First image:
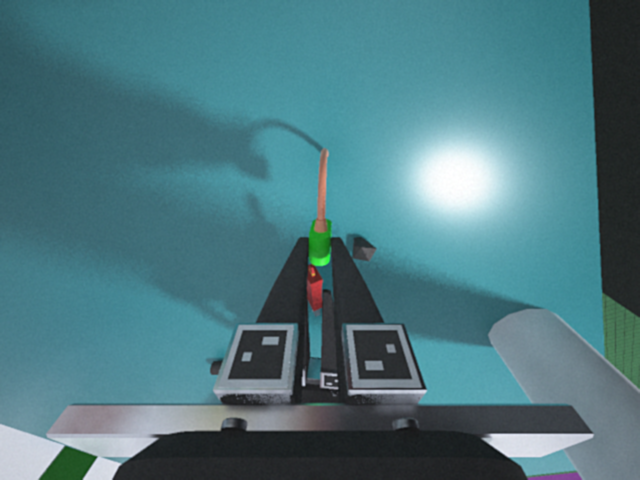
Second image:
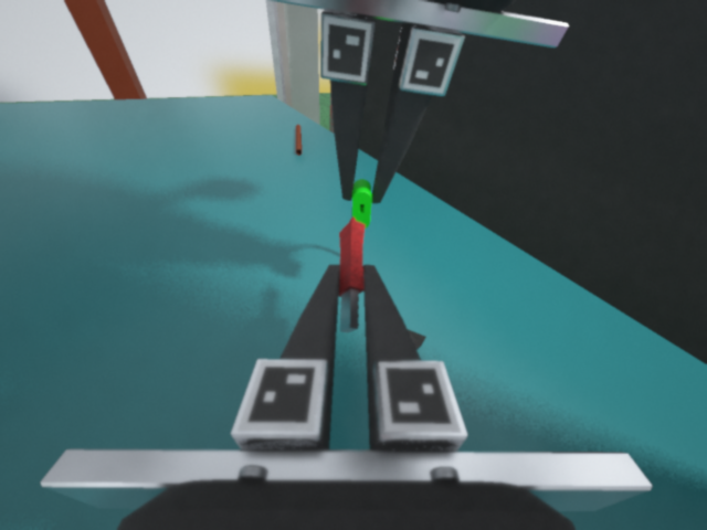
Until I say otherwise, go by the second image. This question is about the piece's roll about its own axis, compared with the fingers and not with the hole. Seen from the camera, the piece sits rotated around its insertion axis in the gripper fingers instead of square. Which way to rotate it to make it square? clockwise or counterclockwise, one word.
counterclockwise
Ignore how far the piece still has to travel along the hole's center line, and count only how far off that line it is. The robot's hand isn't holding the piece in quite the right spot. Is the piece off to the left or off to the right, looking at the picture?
It's off to the left.
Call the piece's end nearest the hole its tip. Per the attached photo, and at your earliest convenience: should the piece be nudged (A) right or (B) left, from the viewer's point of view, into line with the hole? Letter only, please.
A
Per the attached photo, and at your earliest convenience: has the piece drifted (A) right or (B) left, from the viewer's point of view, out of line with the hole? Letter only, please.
B
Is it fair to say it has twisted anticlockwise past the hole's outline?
No
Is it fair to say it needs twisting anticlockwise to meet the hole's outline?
Yes
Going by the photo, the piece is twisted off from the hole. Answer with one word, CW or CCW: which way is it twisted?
CW
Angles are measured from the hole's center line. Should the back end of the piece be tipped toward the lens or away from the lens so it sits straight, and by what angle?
Toward the lens, 18°
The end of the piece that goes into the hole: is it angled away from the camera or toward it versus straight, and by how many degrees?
Toward the camera, 18°
